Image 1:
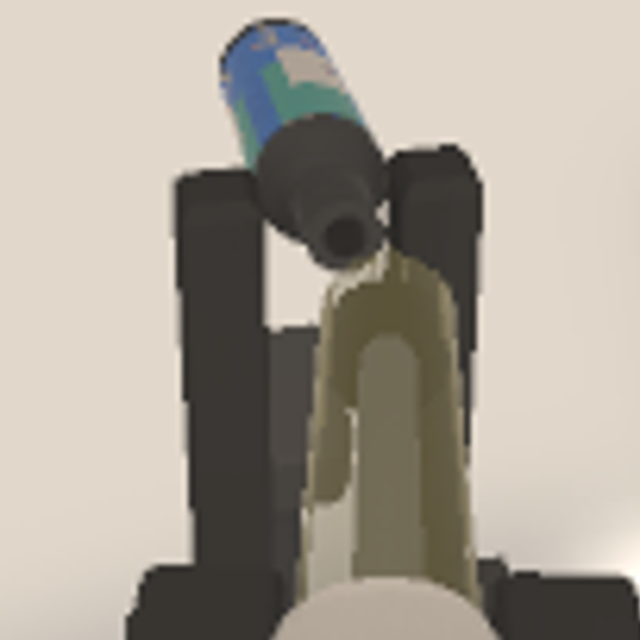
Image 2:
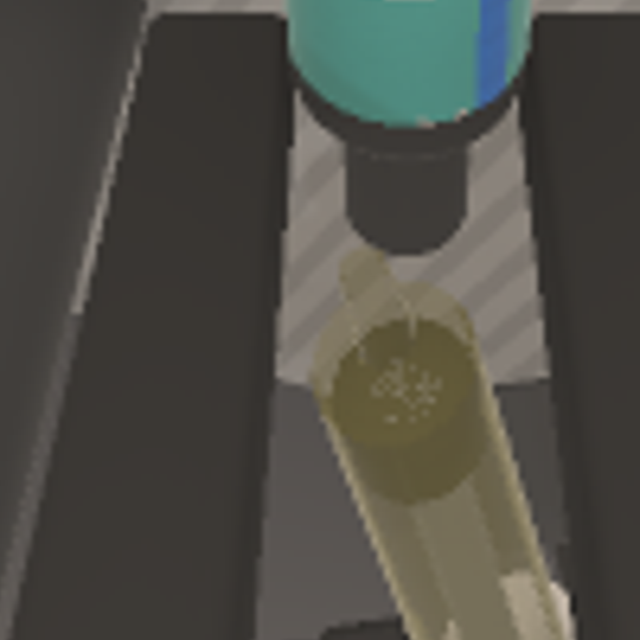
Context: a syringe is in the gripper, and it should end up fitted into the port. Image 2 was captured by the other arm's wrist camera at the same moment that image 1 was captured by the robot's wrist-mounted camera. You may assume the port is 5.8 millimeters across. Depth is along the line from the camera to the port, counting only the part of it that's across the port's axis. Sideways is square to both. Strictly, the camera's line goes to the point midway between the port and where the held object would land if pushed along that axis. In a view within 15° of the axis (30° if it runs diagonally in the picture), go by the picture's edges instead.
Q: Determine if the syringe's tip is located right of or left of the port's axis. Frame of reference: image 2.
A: Left
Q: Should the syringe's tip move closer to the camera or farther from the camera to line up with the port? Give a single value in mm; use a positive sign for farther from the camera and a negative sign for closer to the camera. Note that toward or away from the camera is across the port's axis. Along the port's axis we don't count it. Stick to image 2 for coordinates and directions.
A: 0.1
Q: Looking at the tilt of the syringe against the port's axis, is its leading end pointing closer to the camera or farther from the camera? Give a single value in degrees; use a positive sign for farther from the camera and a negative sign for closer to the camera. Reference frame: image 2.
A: -1
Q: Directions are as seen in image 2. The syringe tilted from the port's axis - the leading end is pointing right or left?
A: Left
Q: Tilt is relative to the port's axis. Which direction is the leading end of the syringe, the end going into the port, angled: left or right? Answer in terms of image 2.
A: left
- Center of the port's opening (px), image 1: (345, 237)
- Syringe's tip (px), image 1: (387, 264)
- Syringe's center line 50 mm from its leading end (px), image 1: (387, 502)
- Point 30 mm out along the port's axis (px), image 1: (395, 352)
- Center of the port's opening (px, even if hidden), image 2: (406, 201)
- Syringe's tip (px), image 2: (363, 269)
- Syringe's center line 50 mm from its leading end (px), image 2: (468, 573)
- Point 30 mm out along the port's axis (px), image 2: (403, 417)
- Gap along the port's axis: 8.6 mm
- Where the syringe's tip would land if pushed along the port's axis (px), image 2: (362, 202)
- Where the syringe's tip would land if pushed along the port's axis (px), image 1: (373, 234)
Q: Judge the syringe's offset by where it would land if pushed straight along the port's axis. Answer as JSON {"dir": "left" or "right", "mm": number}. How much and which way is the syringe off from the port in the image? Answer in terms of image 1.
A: {"dir": "right", "mm": 3.3}
